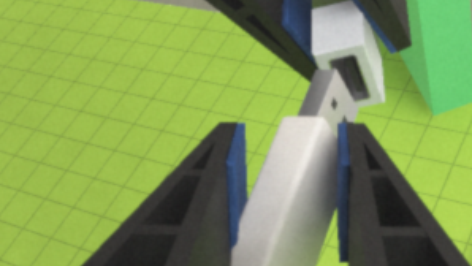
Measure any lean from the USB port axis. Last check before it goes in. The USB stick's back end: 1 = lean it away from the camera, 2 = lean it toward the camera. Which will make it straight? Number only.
2
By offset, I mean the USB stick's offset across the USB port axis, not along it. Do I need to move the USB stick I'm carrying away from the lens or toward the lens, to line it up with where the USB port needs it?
I need to move it away from the lens.
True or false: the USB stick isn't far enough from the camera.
True
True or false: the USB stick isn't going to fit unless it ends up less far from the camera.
False
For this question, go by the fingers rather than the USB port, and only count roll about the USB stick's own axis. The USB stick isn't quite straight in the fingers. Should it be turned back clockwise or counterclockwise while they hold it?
It should be turned back clockwise, 24 degrees.
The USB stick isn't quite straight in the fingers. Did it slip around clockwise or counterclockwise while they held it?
It slipped around counterclockwise, 24 degrees.
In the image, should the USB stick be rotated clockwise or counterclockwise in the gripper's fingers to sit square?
clockwise
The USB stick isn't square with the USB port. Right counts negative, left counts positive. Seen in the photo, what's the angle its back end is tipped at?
19°
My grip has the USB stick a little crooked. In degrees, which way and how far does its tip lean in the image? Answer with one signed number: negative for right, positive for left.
-19°
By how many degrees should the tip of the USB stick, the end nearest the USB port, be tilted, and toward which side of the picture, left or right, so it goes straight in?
19° to the left
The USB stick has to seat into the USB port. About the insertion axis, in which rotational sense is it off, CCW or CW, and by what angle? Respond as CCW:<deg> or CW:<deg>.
CCW:6
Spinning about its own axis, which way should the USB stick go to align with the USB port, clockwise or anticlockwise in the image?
It should go clockwise.
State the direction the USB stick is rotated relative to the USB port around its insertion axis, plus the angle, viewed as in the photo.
counterclockwise, 6°
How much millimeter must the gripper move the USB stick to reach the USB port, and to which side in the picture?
2.4 mm to the right
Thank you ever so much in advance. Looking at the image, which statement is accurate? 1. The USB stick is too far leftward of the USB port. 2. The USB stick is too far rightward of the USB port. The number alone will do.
1
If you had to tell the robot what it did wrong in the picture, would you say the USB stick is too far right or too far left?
I'd say it's too far left.
